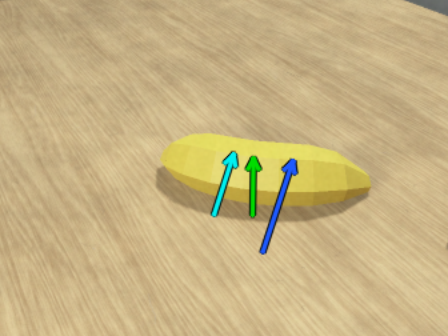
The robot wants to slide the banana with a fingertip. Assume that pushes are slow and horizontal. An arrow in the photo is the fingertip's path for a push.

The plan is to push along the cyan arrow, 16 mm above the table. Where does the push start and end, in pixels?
From (214, 214) to (233, 154)

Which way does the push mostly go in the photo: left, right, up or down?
up

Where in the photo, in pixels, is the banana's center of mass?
(255, 169)

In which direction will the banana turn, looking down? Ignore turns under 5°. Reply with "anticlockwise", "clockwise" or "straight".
clockwise
